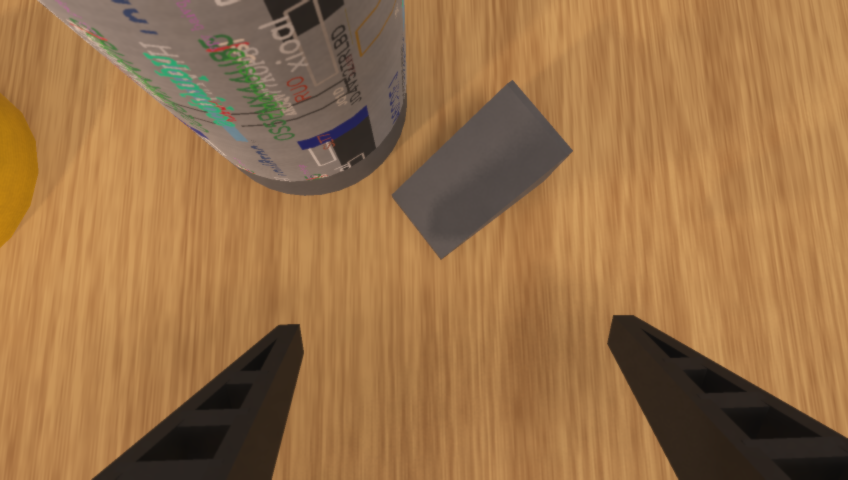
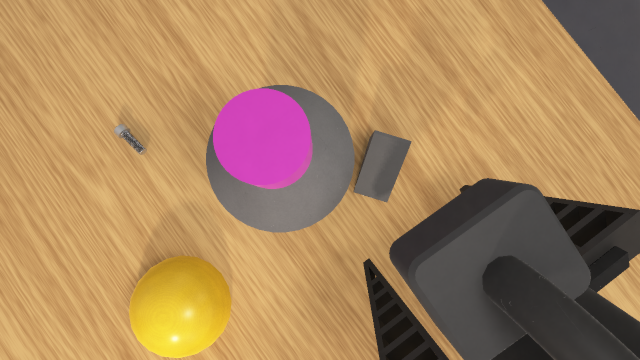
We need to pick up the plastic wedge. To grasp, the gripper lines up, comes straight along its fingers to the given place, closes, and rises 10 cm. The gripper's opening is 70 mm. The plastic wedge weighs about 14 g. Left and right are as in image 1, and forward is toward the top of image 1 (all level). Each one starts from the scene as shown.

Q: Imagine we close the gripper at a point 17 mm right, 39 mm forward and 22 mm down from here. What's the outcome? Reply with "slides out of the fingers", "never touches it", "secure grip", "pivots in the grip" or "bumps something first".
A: slides out of the fingers

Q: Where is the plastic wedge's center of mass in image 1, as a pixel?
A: [486, 169]

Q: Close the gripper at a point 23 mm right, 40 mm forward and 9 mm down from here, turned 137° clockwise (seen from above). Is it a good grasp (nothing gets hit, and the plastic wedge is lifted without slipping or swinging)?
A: No.
